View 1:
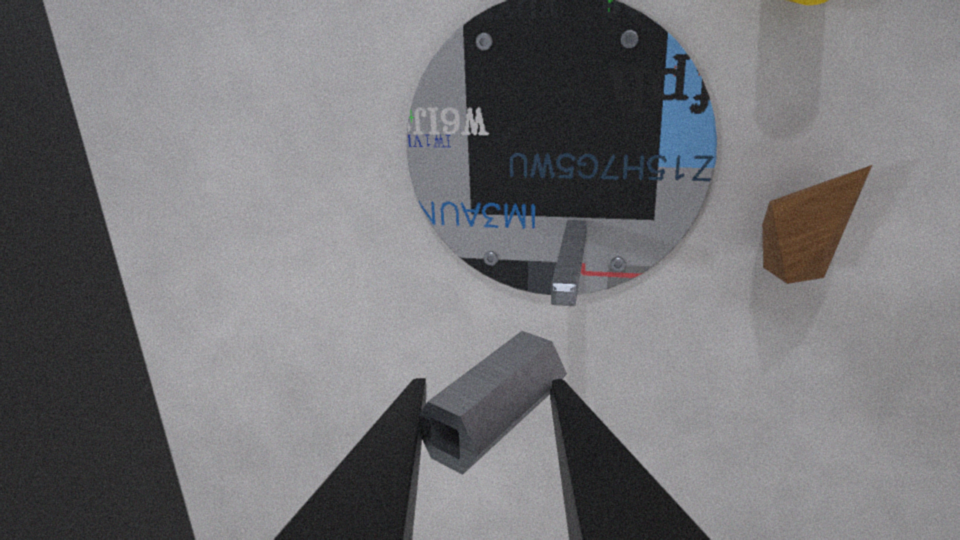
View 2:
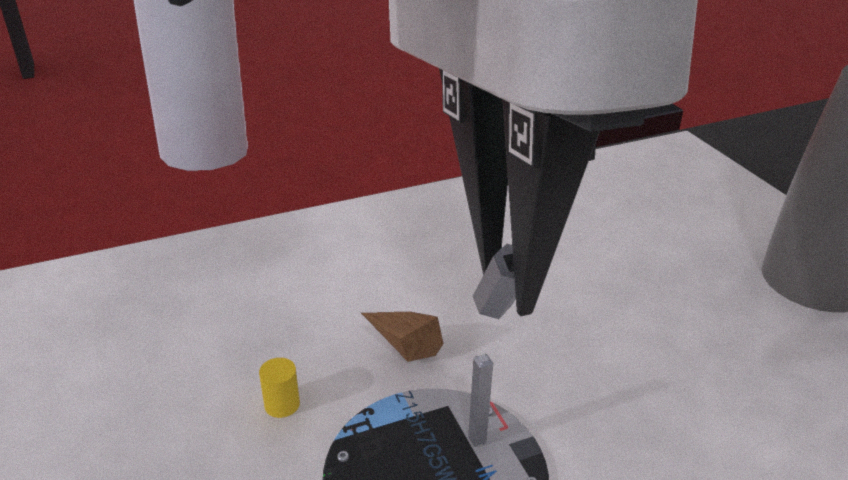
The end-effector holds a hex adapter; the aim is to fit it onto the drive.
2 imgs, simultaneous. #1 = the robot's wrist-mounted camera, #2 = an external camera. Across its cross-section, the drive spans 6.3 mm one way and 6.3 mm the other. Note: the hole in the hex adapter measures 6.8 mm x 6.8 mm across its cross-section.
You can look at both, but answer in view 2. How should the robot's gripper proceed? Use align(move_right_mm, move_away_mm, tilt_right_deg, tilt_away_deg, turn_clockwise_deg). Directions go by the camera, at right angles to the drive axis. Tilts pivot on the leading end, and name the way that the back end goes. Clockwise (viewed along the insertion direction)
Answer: align(-1.4, 2.4, -13, 22, -2)
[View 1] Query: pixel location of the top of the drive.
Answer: [563, 297]
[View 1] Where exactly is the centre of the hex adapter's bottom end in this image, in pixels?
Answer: [537, 361]
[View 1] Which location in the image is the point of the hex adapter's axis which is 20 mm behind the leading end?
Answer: [481, 407]
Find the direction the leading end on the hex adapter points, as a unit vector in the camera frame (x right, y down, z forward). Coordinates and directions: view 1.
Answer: [0.60, -0.35, 0.72]
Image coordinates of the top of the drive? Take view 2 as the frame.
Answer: [483, 358]
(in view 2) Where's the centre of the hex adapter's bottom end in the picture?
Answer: [491, 301]
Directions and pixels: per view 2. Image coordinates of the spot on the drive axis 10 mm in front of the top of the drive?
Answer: [484, 339]
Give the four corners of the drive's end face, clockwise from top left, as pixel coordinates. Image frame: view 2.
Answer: [475, 355], [486, 352], [492, 360], [480, 364]
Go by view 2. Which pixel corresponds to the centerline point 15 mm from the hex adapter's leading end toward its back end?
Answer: [502, 283]
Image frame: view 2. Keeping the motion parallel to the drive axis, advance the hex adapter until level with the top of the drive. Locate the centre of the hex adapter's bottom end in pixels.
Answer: [486, 362]
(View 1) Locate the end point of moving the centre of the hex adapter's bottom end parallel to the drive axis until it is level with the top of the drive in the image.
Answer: [552, 296]
